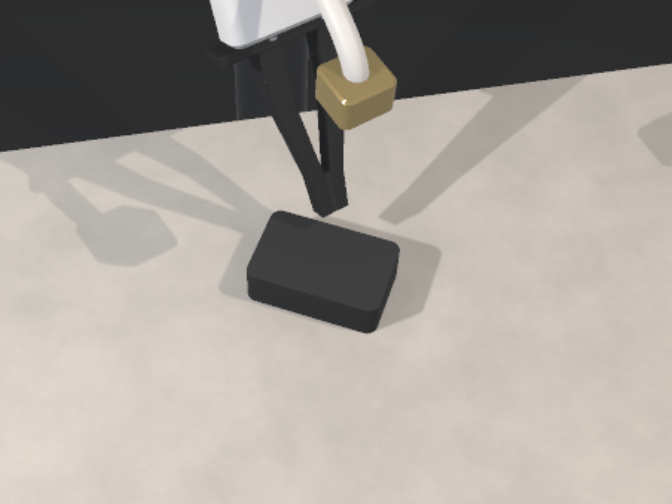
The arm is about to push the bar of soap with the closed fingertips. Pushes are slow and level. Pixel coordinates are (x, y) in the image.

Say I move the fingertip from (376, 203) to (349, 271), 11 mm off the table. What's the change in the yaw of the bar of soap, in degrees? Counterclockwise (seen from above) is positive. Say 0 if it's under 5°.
-25
